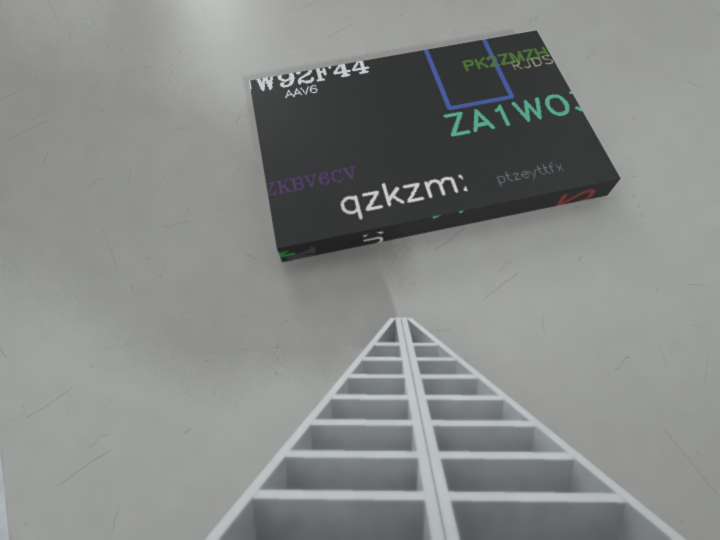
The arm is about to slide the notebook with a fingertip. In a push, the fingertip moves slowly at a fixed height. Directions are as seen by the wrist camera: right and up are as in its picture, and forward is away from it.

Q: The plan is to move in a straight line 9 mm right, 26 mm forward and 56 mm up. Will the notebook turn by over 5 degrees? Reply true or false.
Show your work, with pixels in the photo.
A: The push goes from [400, 337] to [418, 185].
In the photo, it goes mostly up.
The center of mass is at [420, 135].
The push's line passes through the center of mass.
Pushing up, through the center of mass, slides it with almost no turn.
Answer: false
